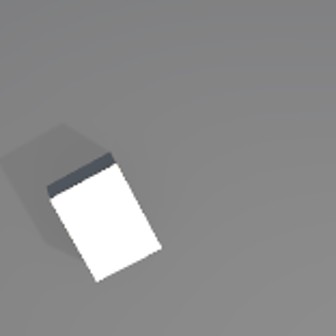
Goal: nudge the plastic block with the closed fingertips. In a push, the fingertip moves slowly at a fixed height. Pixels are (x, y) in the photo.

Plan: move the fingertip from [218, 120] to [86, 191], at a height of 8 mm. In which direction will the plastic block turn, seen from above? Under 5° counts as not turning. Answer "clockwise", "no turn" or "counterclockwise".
counterclockwise
